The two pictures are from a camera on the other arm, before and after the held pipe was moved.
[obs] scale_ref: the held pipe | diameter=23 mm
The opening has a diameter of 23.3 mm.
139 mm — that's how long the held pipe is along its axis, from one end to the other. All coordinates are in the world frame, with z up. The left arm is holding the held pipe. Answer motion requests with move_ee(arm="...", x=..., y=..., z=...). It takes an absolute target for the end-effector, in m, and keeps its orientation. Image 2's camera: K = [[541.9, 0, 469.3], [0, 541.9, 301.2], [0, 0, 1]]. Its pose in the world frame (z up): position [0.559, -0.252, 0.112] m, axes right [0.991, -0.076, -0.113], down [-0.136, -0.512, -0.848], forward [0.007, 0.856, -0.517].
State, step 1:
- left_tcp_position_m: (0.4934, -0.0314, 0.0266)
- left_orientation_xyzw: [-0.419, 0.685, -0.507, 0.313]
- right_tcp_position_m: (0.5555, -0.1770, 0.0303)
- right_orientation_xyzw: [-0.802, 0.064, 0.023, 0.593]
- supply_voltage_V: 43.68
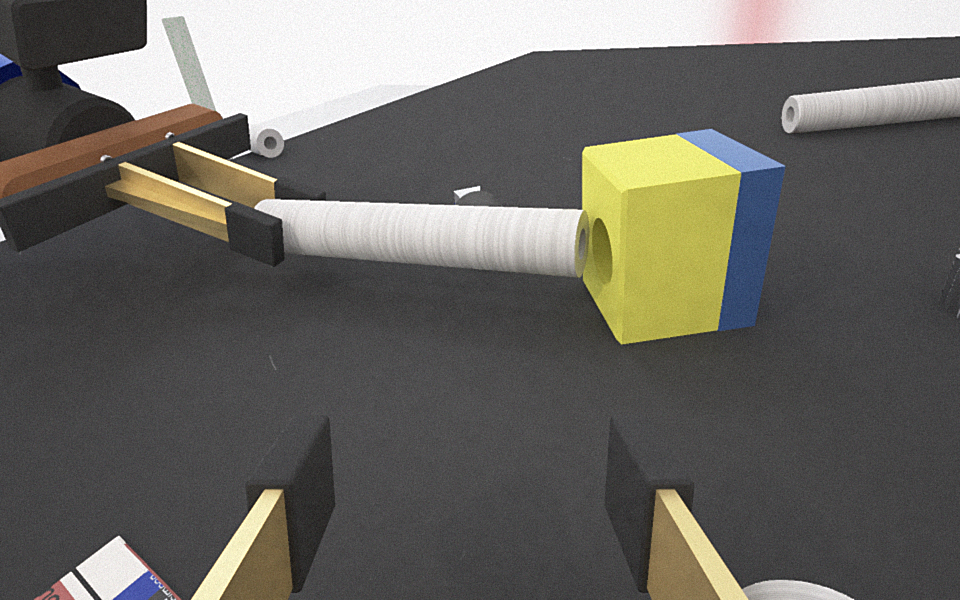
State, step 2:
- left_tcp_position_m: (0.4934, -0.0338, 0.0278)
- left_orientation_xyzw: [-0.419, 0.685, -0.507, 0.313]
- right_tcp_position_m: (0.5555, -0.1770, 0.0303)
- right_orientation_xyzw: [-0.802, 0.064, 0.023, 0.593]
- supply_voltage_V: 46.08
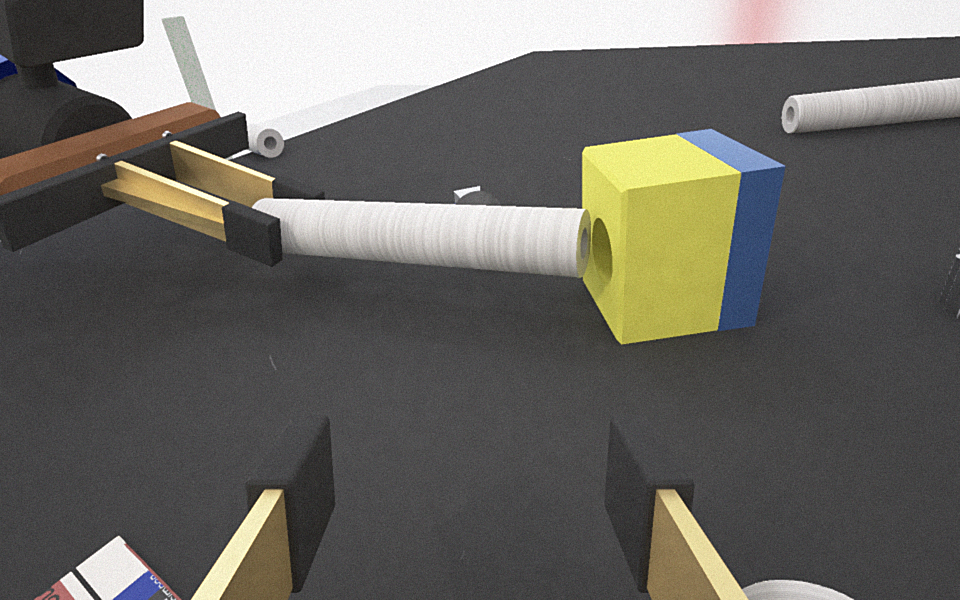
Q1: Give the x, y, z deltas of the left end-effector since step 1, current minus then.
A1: (0.0000, -0.0024, 0.0012)
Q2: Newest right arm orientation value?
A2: [-0.802, 0.064, 0.023, 0.593]
